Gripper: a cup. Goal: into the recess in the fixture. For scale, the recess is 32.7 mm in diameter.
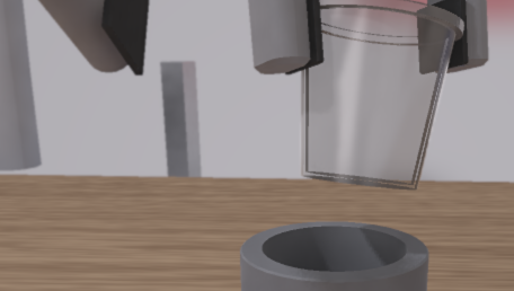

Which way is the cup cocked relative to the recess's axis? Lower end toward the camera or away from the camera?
toward
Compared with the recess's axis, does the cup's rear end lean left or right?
right
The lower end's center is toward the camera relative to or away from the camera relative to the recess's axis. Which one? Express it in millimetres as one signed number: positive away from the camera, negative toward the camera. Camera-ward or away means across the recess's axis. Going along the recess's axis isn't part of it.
3.1
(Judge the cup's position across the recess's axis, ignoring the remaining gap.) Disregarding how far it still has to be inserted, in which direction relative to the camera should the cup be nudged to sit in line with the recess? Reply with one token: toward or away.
toward
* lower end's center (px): (358, 182)
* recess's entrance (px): (334, 246)
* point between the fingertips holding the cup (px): (377, 69)
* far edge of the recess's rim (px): (336, 226)
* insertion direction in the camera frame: [-0.01, 0.96, 0.28]
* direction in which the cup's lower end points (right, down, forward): [-0.12, 0.99, 0.12]
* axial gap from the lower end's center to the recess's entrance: 14.2 mm
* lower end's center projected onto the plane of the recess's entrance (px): (357, 242)
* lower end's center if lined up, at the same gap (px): (335, 184)
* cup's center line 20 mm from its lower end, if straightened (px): (361, 91)
